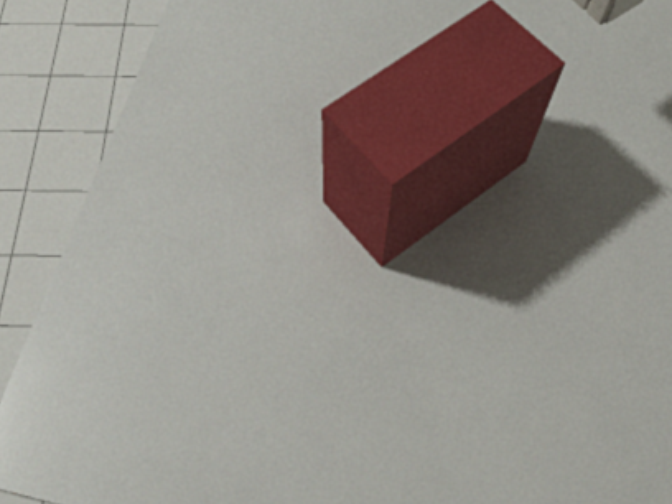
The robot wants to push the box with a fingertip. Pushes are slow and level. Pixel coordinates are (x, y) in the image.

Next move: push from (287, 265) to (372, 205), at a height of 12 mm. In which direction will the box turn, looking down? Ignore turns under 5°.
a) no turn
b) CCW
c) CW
a
